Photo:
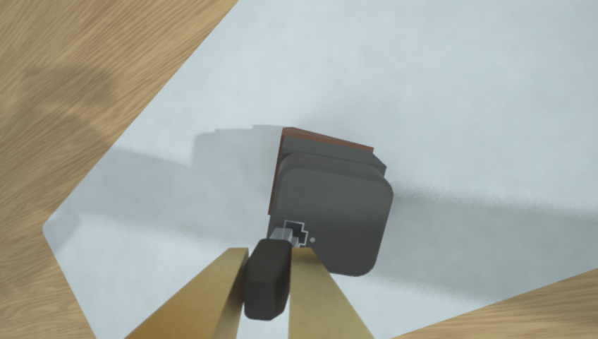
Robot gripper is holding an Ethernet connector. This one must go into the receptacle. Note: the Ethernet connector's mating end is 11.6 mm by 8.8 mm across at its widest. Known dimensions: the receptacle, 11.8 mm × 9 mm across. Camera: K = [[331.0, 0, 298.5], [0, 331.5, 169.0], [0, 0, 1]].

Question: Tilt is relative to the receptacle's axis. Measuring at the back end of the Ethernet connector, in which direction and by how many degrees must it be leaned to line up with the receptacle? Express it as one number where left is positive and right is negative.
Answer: -8.5°

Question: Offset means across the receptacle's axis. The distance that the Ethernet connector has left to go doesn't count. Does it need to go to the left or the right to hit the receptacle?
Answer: right

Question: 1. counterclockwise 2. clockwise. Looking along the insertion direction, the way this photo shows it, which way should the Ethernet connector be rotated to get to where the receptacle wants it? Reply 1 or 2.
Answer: 2
